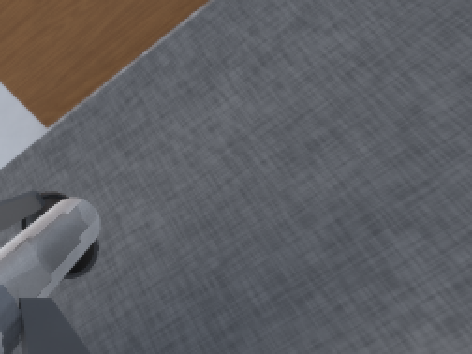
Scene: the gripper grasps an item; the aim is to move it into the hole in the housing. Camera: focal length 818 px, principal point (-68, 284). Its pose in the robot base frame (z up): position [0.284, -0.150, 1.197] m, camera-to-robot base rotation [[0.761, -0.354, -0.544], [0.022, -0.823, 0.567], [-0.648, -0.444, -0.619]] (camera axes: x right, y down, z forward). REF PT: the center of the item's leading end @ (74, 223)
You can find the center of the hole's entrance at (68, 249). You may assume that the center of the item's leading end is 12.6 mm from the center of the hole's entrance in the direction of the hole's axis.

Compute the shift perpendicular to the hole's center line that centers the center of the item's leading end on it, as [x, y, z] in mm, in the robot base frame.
[-5.1, -7.0, -6.2]

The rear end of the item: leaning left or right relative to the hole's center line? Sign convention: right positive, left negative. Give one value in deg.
-20

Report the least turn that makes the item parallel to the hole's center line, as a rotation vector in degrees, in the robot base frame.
[7, 13, 13]

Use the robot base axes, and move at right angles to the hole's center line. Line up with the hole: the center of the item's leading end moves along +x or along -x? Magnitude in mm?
-x, 5 mm

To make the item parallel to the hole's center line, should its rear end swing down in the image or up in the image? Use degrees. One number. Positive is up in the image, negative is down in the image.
3

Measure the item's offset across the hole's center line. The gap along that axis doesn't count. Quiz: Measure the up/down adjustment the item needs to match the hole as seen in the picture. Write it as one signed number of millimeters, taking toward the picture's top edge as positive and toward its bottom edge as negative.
-11 mm

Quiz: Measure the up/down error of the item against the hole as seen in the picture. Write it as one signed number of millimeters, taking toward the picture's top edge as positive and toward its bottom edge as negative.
+11 mm
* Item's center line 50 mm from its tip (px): (31, 265)
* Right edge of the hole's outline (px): (94, 249)
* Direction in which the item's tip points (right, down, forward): [0.37, -0.28, 0.89]
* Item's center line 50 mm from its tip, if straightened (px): (102, 258)
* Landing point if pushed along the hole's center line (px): (69, 216)
